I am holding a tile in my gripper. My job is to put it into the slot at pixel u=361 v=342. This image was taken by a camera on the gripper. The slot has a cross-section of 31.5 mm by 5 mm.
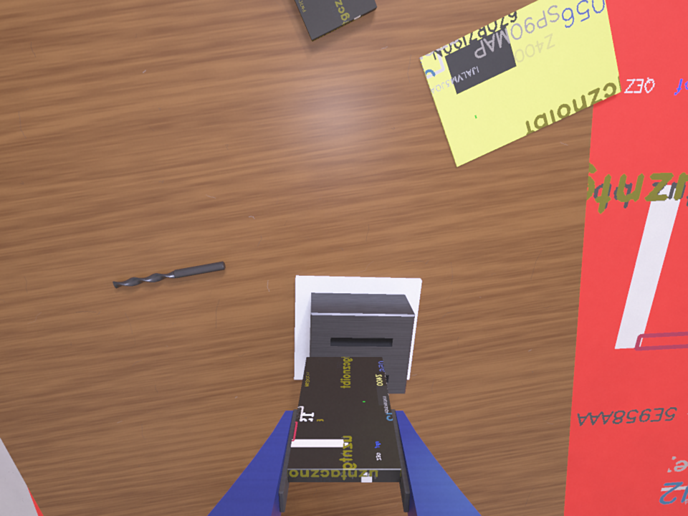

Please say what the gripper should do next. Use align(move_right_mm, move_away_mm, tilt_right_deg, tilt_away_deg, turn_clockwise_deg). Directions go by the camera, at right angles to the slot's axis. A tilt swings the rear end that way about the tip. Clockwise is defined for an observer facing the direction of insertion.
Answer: align(9.2, 13.5, 3, 3, 3)
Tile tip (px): (344, 361)
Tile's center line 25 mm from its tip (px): (344, 400)
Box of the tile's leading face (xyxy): [306, 356, 382, 366]
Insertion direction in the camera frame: [-0.07, -0.34, 0.94]
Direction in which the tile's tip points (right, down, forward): [0.00, -0.29, 0.96]
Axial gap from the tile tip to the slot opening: 33.7 mm
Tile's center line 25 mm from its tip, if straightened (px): (349, 402)
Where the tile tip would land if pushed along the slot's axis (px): (339, 321)
